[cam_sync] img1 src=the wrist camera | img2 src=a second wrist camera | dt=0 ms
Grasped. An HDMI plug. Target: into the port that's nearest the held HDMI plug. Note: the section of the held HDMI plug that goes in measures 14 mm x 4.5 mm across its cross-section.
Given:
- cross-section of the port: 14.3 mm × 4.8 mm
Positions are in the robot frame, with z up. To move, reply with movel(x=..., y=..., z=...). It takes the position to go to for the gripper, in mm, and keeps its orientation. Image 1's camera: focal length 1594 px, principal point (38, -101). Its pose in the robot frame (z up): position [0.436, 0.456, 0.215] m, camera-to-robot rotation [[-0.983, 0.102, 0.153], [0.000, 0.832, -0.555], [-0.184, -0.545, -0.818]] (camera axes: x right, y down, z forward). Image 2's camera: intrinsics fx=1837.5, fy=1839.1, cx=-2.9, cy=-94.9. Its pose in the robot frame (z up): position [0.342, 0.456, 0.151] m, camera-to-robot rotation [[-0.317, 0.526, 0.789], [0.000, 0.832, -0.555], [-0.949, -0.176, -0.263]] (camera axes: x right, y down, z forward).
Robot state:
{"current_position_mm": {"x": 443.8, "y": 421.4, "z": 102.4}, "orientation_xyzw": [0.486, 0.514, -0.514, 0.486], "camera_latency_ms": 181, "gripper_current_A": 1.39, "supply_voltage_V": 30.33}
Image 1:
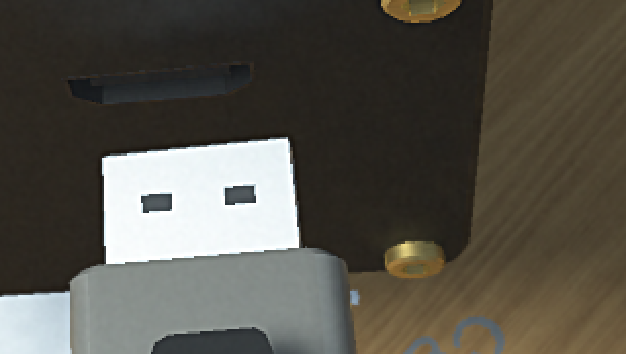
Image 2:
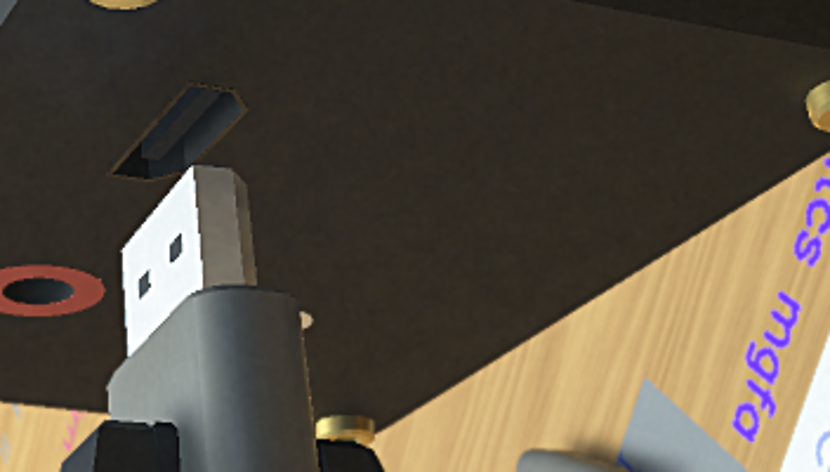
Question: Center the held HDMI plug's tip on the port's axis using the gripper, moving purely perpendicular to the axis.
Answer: movel(x=446.6, y=421.4, z=101.2)
